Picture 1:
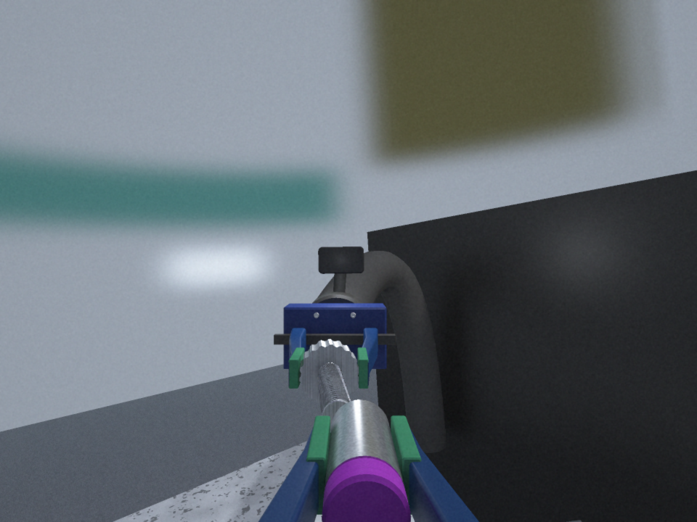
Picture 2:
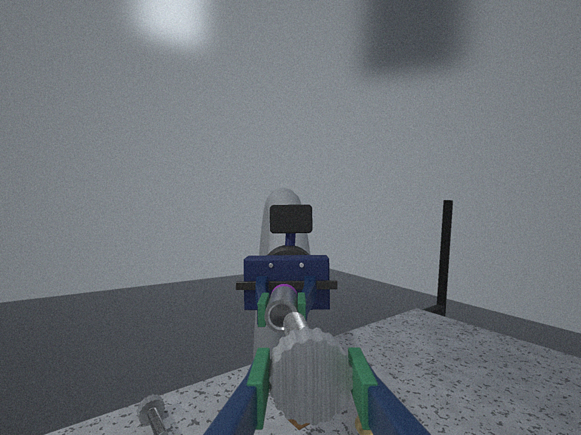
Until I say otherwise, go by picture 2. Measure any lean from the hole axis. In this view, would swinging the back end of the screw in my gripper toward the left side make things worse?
No
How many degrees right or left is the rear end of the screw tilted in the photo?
7° right.
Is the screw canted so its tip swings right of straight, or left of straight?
Left
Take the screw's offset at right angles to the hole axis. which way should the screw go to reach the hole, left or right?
left
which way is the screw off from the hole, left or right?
right
